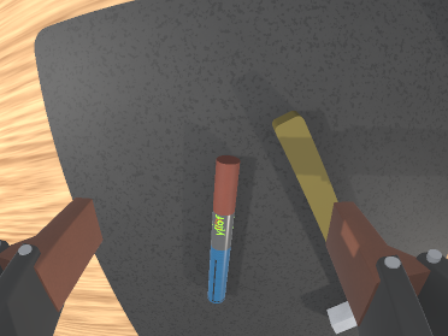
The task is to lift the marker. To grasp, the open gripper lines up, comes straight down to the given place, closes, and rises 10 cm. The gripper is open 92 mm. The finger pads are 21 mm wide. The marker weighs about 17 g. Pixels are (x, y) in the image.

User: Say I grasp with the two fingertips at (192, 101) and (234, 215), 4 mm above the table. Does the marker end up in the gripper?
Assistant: No.
